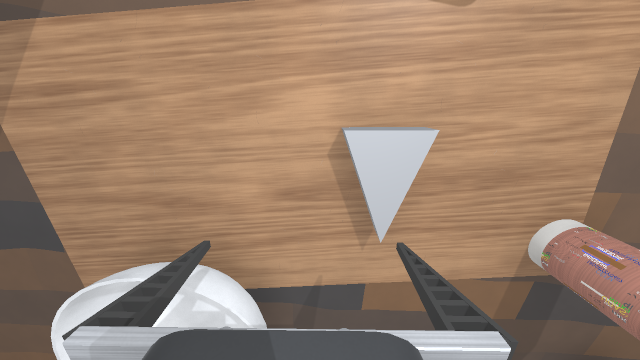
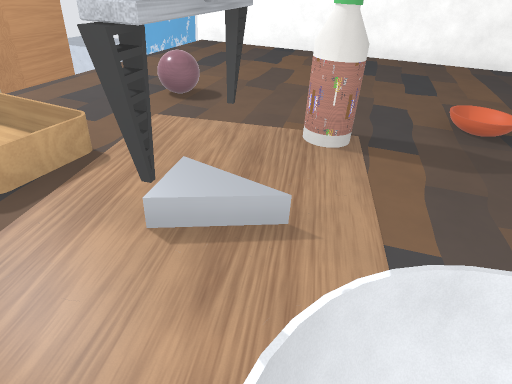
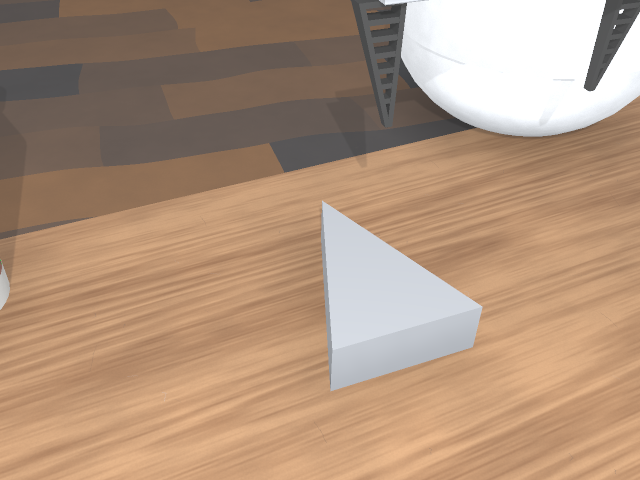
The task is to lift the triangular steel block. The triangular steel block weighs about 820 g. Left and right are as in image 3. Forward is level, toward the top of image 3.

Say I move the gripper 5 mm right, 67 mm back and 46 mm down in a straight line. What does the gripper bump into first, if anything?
Nothing
